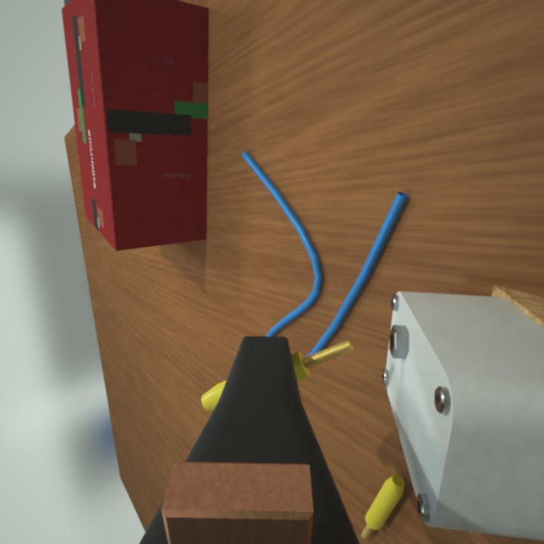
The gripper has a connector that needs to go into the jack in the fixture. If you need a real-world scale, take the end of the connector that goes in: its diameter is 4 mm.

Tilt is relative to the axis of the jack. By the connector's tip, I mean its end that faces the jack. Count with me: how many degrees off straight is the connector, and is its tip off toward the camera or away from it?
10 degrees, toward the camera.
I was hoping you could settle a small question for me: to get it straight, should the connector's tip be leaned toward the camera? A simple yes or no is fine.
No
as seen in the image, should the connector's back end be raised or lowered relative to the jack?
it should be raised.
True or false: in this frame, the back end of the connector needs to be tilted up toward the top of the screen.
True
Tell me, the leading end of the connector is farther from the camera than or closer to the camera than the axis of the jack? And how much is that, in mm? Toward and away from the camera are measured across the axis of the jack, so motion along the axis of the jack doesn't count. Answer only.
1.6 mm farther
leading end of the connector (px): (351, 344)
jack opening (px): (392, 341)
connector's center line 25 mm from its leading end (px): (286, 370)
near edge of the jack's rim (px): (393, 341)
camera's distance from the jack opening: 13.5 cm
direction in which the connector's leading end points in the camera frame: [0.89, -0.41, -0.18]
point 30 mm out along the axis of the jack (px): (302, 334)
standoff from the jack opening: 13.0 mm
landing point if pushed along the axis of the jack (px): (390, 347)
